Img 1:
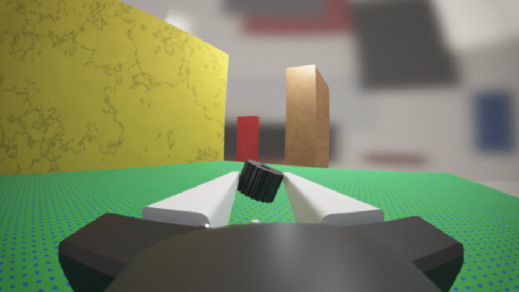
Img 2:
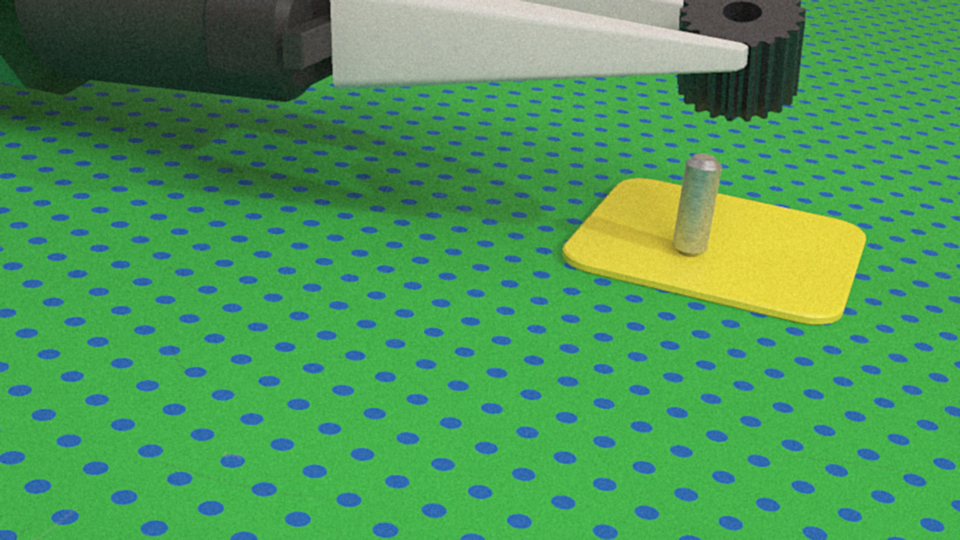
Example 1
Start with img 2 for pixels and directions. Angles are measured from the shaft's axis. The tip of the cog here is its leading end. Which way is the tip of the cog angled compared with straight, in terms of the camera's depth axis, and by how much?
Away from the camera, 20°

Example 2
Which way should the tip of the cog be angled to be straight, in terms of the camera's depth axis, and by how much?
Toward the camera, 20°

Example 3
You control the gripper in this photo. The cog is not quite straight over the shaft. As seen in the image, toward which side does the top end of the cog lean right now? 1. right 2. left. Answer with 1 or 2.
2

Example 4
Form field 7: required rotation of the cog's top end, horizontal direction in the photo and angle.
Right, 5°

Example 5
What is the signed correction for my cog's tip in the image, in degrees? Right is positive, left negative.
-5°

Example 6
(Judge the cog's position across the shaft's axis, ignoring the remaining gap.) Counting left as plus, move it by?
5 mm
